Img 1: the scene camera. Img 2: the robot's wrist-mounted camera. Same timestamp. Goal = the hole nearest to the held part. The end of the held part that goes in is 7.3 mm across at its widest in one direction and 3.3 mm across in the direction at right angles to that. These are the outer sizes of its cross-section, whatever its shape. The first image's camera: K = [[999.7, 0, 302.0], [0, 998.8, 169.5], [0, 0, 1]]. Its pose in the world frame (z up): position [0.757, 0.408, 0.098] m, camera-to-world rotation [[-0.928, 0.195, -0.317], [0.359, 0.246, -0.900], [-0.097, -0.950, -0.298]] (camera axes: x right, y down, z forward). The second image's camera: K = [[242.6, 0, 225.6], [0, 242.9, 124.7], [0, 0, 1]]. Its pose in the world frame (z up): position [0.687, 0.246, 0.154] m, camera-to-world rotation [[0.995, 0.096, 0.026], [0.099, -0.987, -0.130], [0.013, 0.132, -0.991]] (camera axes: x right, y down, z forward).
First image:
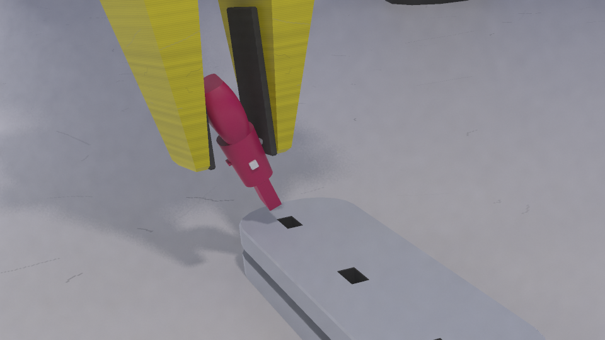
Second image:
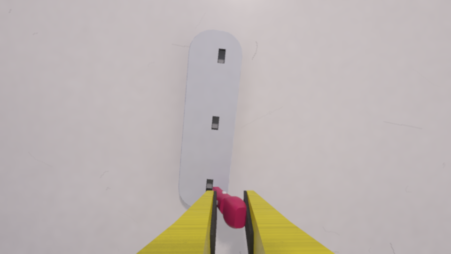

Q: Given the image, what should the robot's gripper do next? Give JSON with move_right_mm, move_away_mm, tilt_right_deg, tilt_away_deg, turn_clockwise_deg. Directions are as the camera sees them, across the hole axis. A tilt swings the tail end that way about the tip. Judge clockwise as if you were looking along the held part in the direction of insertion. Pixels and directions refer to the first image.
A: {"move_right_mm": 3.9, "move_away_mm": -0.7, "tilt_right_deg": 19, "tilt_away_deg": 12, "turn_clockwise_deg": -2}
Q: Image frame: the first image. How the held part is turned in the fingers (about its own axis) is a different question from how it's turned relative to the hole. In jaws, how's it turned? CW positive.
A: +8°
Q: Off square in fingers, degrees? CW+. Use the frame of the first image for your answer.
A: +8°
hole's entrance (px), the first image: [289, 222]
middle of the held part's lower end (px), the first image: [271, 202]
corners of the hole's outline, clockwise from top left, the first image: [277, 219], [291, 216], [302, 225], [288, 228]
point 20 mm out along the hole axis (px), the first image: [281, 143]
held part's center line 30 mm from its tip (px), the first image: [217, 100]
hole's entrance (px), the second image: [209, 185]
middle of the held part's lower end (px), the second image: [214, 192]
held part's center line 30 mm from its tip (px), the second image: [236, 213]
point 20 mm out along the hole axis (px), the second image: [207, 200]
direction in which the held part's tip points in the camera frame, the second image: [-0.38, -0.07, 0.92]
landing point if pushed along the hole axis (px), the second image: [215, 188]
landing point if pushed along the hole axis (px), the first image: [273, 223]
